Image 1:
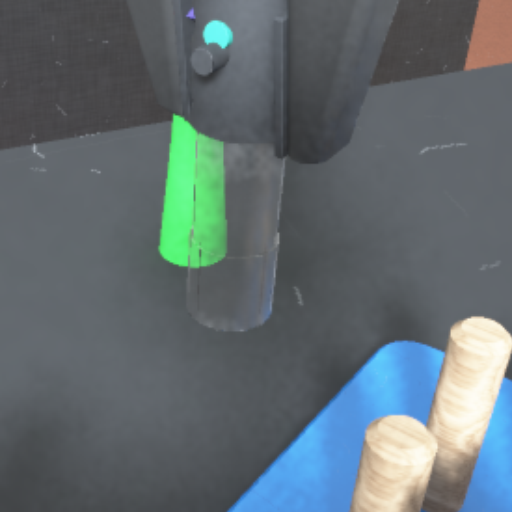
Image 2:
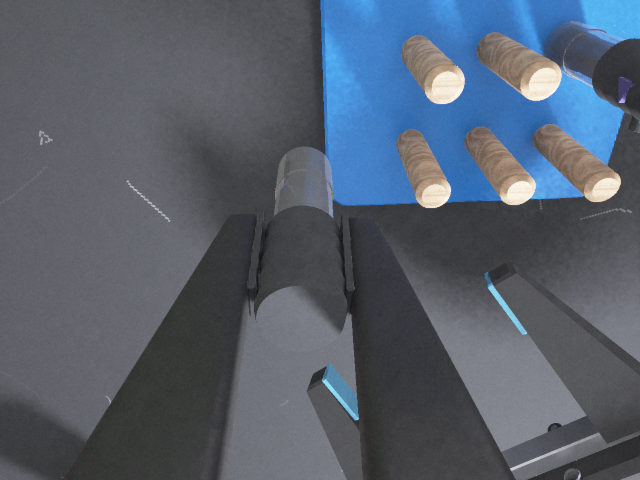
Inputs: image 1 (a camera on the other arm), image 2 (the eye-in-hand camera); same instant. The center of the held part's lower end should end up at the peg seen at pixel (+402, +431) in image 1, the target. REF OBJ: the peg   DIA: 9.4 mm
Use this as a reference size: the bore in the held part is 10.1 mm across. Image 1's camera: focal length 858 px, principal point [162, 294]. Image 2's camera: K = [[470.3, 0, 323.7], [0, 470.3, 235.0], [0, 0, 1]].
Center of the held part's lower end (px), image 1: [228, 307]
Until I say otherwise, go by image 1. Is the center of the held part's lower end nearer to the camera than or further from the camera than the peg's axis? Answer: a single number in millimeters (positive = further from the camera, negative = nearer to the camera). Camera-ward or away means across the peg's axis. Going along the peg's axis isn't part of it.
22
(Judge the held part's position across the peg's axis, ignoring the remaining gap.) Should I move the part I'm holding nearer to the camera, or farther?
I should move it nearer.
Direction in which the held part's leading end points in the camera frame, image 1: [-0.02, 0.82, 0.58]
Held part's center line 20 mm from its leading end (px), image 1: [237, 195]
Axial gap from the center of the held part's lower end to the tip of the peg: 0 mm
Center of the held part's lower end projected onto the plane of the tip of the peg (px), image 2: [304, 170]
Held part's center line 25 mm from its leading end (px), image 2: [303, 221]
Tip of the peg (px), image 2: [434, 195]
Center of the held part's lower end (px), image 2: [304, 170]
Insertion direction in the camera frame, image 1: [-0.01, 0.82, 0.57]
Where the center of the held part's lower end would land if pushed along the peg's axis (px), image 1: [228, 308]
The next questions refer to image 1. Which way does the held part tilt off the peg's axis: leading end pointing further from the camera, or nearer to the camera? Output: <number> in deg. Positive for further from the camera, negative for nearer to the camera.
0
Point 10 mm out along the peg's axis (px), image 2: [443, 214]
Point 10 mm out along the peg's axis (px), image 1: [416, 373]
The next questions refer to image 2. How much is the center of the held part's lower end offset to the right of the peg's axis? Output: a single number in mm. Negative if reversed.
-31
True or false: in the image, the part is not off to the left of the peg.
False
